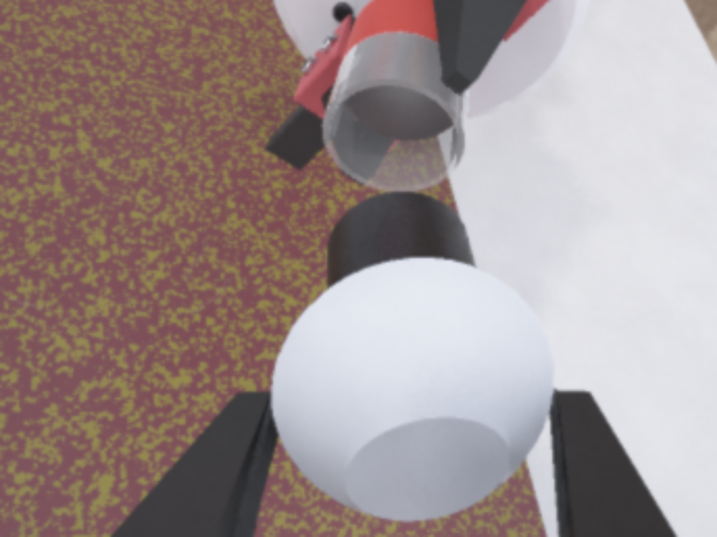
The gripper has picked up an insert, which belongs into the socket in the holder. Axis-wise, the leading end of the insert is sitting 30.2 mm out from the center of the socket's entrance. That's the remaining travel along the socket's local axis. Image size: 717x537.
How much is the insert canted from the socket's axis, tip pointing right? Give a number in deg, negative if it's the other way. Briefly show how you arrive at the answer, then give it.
Tip at (398, 245)
30 mm back along its center line: (421, 416)
If it were straight, that would be at (367, 440)
The difference has a component of 47.8 px right
At about 9.23 px/mm, that's 47.8 / 9.23 = 5.2 mm
Its back end leans asin(5.2 / 30) = 10° that way, so its tip points left
So: -10
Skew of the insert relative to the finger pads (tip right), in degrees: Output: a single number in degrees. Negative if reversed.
-11
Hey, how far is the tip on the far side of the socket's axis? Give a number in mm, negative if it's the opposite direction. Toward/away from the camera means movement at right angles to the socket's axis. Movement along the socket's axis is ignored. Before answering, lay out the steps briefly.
Tip at (398, 245), socket at (394, 139)
Gap along the axis ≈ 30.2 mm
Pushed straight in, it lands at (418, 119)
Its miss has a component of 24.1 px towards the camera
Scale that way ≈ 4.6 px/mm
Offset = 24.1 / 4.6 = 5.2 mm
So: -5.2
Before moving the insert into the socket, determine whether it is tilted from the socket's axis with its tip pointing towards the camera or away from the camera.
Away
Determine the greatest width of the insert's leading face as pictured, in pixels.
133 px
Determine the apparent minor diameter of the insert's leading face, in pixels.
103 px
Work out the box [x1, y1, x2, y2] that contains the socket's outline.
[329, 85, 457, 186]
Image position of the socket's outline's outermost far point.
(386, 185)
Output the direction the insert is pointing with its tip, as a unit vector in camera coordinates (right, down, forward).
[-0.21, -0.57, 0.80]
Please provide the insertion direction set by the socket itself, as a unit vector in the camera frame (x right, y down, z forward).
[0.00, -0.67, 0.74]
